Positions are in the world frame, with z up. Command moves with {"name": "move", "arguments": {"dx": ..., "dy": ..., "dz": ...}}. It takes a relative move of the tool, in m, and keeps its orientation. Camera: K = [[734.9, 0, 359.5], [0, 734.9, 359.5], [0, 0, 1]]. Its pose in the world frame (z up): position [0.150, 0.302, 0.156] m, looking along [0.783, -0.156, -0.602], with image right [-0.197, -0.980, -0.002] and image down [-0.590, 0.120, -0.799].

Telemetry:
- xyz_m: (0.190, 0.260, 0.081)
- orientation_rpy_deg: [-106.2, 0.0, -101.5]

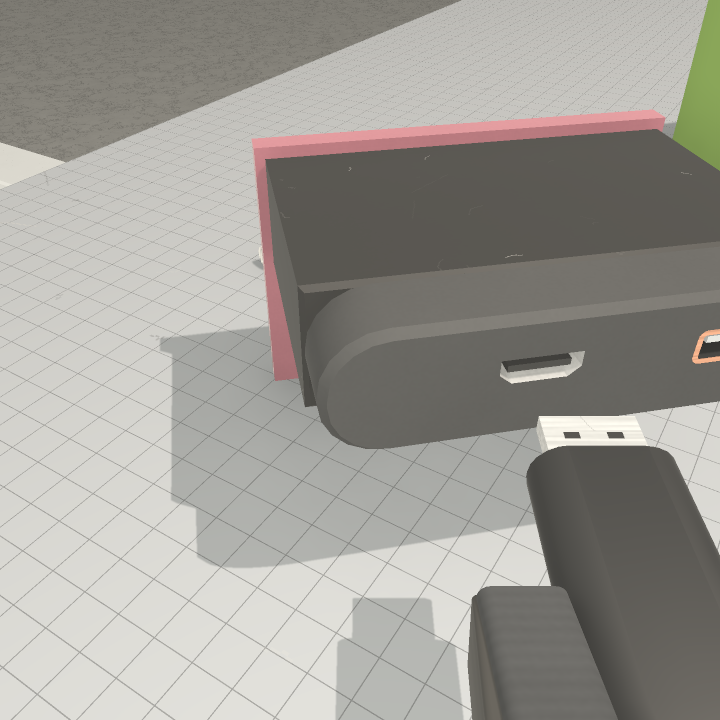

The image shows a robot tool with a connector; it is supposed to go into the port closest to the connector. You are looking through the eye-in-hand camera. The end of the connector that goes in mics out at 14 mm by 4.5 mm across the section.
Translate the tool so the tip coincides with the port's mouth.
{"name": "move", "arguments": {"dx": 0.016, "dy": 0.000, "dz": -0.001}}

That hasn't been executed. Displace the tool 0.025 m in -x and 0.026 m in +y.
{"name": "move", "arguments": {"dx": -0.025, "dy": 0.026, "dz": 0.000}}
